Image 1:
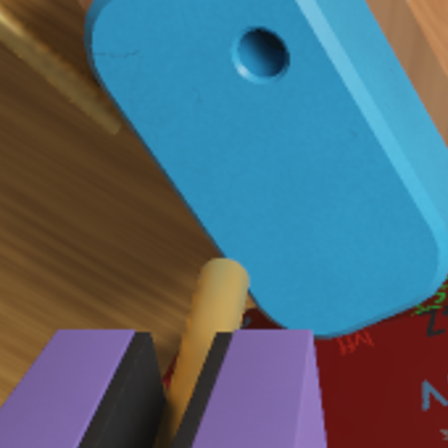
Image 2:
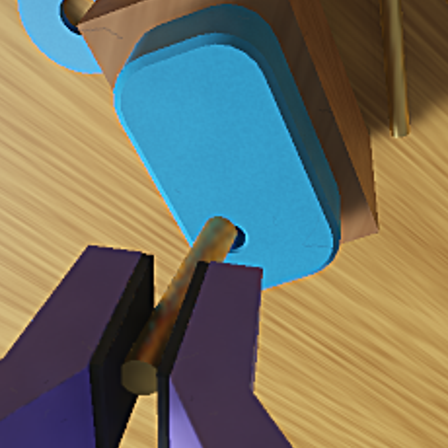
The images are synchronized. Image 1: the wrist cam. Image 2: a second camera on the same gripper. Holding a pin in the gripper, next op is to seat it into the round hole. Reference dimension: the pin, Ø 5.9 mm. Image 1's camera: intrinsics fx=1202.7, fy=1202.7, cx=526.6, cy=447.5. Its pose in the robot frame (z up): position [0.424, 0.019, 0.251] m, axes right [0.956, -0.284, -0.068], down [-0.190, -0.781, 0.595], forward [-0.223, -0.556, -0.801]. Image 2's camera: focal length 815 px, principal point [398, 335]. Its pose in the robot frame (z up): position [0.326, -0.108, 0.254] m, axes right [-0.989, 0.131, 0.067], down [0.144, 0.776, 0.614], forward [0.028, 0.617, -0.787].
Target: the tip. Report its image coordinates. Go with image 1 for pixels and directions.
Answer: [224, 279]
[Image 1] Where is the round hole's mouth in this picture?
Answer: [260, 55]
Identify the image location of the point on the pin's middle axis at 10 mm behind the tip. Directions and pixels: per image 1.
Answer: [213, 325]
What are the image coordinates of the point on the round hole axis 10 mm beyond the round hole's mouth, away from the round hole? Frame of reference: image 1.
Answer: [240, 82]
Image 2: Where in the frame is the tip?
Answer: [220, 231]
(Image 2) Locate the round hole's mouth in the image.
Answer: [230, 238]
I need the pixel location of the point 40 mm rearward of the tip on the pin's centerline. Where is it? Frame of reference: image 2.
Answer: [151, 357]
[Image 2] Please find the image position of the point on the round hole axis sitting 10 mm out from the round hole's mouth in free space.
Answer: [226, 263]
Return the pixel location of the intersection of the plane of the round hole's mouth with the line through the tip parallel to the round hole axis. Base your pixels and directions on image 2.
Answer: [234, 163]
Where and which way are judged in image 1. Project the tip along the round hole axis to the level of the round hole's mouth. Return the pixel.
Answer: [277, 185]
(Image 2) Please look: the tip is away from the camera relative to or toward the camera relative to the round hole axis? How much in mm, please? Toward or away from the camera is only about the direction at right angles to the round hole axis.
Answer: toward, 18.0 mm
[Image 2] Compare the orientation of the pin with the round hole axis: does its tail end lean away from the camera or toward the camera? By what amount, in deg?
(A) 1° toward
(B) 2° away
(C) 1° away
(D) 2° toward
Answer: D
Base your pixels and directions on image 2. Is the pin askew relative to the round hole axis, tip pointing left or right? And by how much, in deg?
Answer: right, 8°
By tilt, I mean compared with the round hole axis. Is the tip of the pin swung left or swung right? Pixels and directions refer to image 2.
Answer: It's swung right.
